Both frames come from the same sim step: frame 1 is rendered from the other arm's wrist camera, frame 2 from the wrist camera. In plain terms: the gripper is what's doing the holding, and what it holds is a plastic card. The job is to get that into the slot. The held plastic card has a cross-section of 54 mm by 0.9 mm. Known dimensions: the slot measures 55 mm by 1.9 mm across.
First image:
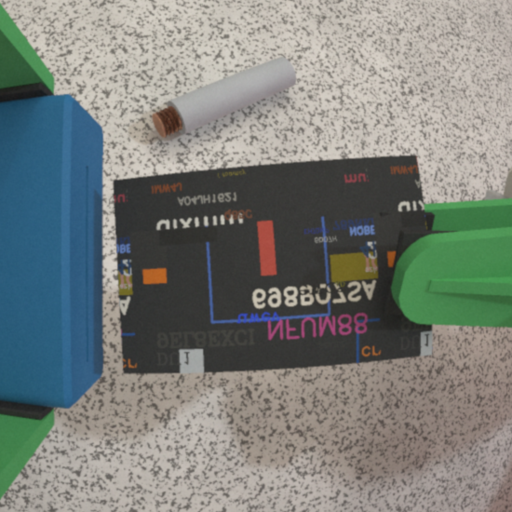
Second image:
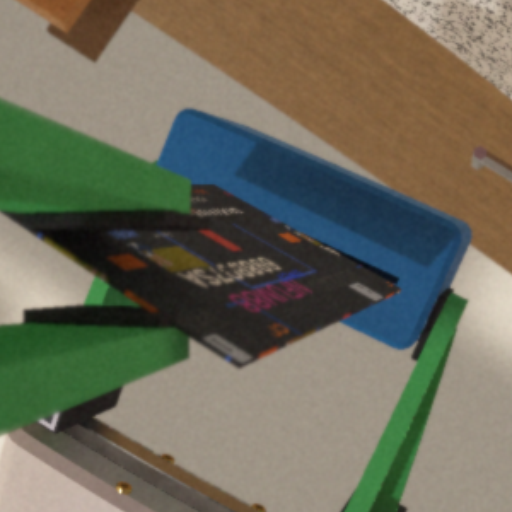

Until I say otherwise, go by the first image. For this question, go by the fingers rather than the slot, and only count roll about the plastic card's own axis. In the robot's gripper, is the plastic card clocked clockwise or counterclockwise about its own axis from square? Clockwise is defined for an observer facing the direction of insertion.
Clockwise
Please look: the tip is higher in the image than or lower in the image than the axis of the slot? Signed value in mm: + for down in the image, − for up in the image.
+3.2
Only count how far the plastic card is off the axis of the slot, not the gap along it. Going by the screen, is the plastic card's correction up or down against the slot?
The correction is up on the screen.
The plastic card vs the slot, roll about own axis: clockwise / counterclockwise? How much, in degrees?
Clockwise, 3°
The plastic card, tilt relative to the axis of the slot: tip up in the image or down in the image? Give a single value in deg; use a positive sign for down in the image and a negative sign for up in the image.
+4
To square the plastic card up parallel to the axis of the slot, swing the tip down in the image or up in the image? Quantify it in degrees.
Up, 4°
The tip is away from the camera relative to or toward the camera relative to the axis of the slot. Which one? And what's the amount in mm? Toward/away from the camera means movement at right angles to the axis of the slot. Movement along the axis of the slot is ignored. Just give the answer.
Away, 1.7 mm
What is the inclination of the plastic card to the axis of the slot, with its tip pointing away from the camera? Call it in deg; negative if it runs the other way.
+4
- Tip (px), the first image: [118, 276]
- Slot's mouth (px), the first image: [86, 264]
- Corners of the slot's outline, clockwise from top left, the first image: [86, 167], [88, 168], [88, 359], [86, 360]
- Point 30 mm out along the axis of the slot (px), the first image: [196, 265]
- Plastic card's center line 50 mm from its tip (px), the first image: [303, 264]
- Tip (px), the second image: [303, 235]
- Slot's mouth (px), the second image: [299, 235]
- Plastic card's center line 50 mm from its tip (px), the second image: [205, 250]
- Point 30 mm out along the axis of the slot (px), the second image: [260, 238]
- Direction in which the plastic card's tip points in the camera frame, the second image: [0.32, -0.10, 0.94]
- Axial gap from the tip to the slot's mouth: 8.5 mm
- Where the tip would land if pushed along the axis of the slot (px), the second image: [313, 235]
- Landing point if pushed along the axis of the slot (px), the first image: [88, 276]
